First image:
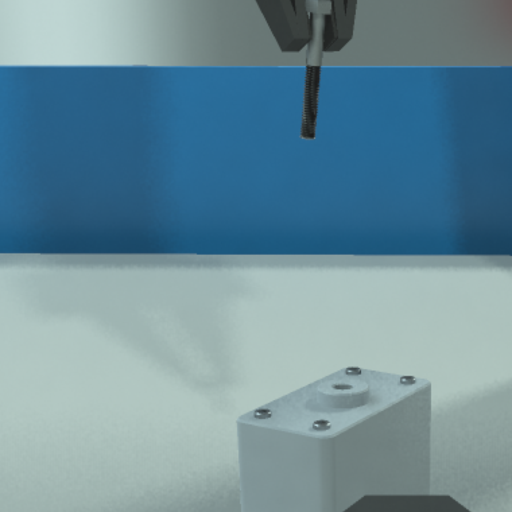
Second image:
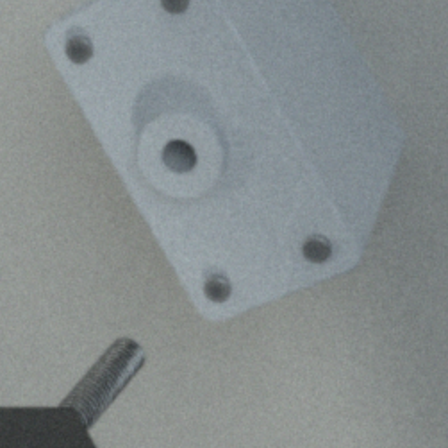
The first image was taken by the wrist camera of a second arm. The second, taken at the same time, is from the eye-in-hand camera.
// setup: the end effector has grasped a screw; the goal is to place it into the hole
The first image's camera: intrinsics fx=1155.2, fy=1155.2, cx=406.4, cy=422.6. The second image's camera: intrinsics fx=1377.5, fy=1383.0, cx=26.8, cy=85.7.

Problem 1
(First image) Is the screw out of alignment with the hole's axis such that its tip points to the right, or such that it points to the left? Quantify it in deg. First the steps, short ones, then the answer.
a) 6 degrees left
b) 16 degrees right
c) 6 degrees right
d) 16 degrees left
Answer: Tip at (307, 138)
30 mm back along its center line: (318, 11)
If it were straight, that would be at (304, 10)
The difference has a component of 13.9 px to the right
At about 4.19 px/mm, that's 13.9 / 4.19 = 3.3 mm
Its back end leans asin(3.3 / 30) = 6° that way, so its tip points to the left
Answer: a
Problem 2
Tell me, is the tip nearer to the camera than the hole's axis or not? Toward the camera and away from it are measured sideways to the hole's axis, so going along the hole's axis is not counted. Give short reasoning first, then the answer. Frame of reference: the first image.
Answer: The first image: tip at (307, 138), hole at (343, 386)
The second image: tip at (129, 352), hole at (178, 157)
Let g be the gap along the axis, d the offset away from the first image's camera, and s the offset to the right in the first image
s ≈ -7.7 mm
In the first image it looks 61.8 mm out along the axis: 0.95 g + 0.3 d = 61.8
In the second image it looks 8.6 mm across the axis (right is positive): 0.99 d + 0.16 s = 8.6
Solving: g = 61.9 mm, d = 9.9 mm
Answer: No
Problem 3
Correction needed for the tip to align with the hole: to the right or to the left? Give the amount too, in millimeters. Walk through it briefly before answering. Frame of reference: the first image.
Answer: Tip at (307, 138), hole at (343, 386)
Gap along the axis ≈ 61.7 mm
Pushed straight in, it lands at (313, 375)
Its miss has a component of 29.3 px to the left
Scale that way ≈ 3.82 px/mm
Offset = 29.3 / 3.82 = 7.7 mm
Answer: Right, 7.7 mm
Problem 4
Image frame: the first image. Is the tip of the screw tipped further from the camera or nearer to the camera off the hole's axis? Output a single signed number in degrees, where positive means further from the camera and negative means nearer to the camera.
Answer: 5
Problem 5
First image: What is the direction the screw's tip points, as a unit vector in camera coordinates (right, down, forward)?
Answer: [-0.12, 0.91, 0.40]
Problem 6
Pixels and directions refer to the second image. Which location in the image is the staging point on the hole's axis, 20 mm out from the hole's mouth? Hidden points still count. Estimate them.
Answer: (137, 209)
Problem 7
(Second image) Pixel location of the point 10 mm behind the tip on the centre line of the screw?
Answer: (86, 402)
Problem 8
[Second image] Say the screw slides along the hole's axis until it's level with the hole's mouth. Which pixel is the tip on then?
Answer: (259, 149)
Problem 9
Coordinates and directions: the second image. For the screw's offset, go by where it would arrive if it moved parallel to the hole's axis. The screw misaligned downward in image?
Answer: No
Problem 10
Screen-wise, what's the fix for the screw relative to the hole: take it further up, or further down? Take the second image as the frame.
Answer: Take it further down on the screen.
